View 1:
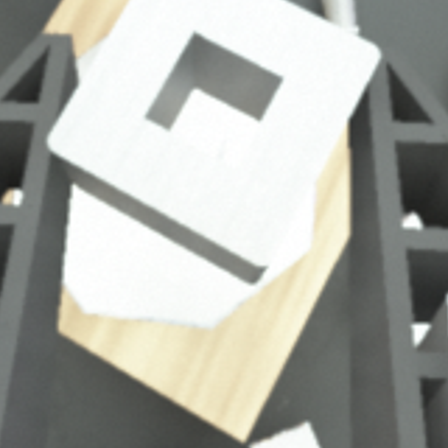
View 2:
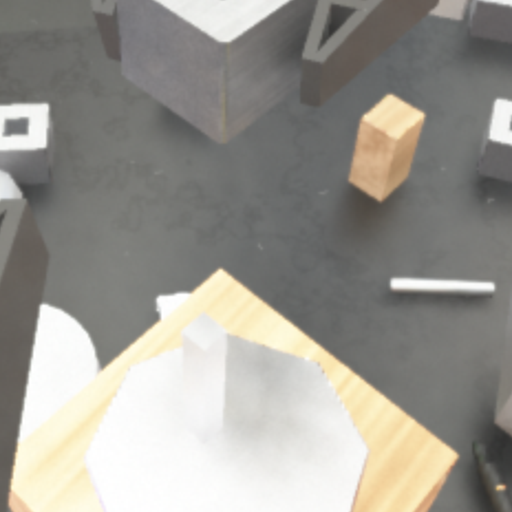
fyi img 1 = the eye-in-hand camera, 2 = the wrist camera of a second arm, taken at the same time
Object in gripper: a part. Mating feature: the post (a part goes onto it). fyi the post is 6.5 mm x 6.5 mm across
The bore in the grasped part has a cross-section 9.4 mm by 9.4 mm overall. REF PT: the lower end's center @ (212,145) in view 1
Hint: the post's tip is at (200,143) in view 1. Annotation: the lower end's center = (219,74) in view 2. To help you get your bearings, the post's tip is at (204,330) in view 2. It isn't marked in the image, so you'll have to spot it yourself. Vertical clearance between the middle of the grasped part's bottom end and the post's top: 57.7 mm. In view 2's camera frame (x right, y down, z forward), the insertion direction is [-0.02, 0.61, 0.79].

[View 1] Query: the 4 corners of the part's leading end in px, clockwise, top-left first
(171,14), (351,106), (255,290), (70,185)
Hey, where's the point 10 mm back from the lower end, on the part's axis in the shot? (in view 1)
(213,123)
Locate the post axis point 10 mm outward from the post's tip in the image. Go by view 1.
(200,129)
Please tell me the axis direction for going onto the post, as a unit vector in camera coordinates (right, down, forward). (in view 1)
[0.06, 0.30, 0.95]
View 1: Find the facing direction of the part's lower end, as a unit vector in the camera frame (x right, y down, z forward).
[0.06, 0.30, 0.95]
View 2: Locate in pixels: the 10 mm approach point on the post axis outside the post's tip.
(204,304)
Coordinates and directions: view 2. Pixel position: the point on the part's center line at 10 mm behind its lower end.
(220,25)
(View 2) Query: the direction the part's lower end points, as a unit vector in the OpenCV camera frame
[-0.03, 0.61, 0.79]
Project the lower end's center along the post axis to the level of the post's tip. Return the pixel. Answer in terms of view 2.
(214,277)
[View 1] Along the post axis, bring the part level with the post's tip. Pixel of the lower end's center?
(208,223)
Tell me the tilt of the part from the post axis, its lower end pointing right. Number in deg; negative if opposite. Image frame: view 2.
0
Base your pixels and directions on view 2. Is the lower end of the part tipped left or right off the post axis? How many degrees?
0°
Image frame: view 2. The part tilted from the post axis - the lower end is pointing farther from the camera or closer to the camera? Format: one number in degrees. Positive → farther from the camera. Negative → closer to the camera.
0
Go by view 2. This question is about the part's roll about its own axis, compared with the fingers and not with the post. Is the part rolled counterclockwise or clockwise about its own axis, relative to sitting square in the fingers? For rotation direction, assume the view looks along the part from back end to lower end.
Clockwise
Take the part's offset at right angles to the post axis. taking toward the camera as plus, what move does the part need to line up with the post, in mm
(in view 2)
+13.2 mm
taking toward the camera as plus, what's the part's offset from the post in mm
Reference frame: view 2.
-13.2 mm
